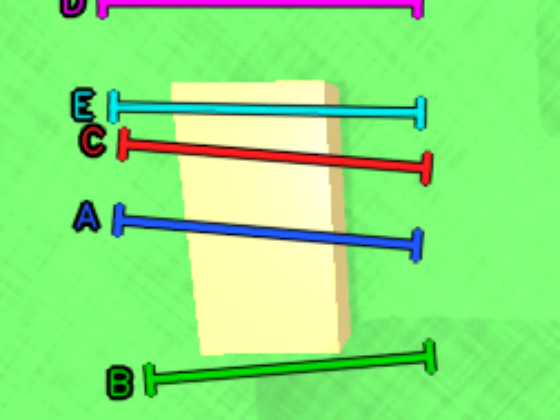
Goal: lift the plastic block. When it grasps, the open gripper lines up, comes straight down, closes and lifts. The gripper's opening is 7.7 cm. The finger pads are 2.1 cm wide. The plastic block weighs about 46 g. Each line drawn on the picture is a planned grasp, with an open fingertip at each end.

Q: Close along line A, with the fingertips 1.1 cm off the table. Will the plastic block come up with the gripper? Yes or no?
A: Yes
